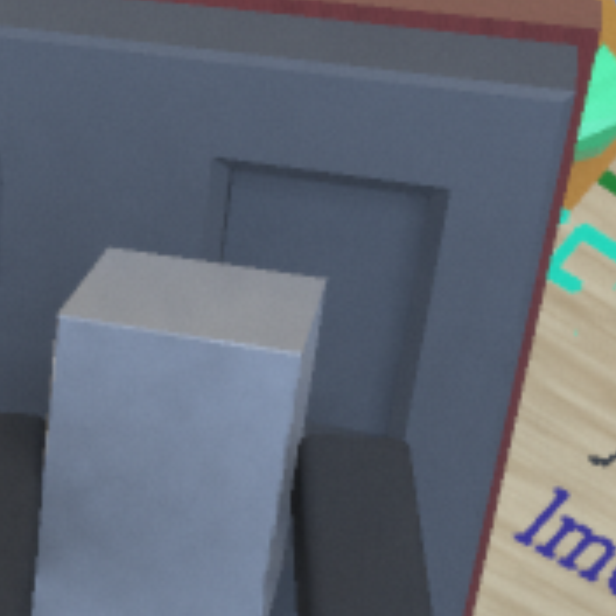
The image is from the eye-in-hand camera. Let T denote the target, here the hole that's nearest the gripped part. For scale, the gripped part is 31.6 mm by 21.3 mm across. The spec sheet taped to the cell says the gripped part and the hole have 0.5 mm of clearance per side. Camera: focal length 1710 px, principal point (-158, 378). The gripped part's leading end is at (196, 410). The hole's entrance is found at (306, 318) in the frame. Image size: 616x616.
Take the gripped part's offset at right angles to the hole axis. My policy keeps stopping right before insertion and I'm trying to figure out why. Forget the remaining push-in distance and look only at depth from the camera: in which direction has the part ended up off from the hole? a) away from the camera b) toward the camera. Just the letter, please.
b
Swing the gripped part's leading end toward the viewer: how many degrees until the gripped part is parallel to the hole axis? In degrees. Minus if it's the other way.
7
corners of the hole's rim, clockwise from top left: (226, 175), (429, 203), (383, 456), (197, 422)
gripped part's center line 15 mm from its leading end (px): (170, 466)
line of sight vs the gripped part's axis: 23°
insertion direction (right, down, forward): [0.36, -0.44, 0.82]
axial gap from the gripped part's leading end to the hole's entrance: 33 mm
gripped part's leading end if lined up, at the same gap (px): (260, 452)
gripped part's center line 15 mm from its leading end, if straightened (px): (165, 482)
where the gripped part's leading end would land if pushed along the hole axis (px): (251, 282)
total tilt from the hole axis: 7°
